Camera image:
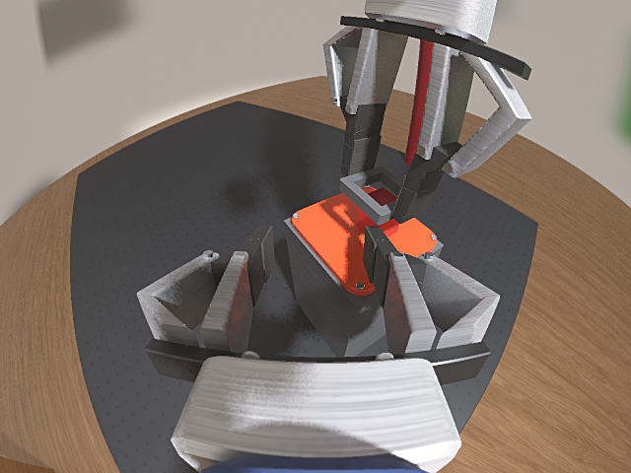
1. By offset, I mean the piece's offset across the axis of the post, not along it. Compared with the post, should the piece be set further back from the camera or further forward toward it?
Further back
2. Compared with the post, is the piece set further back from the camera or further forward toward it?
Further forward
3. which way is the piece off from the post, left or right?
left
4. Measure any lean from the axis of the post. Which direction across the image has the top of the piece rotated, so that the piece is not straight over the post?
Right
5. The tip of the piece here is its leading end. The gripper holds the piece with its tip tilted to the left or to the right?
The tip is tilted to the left.
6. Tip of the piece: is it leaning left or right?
Left.
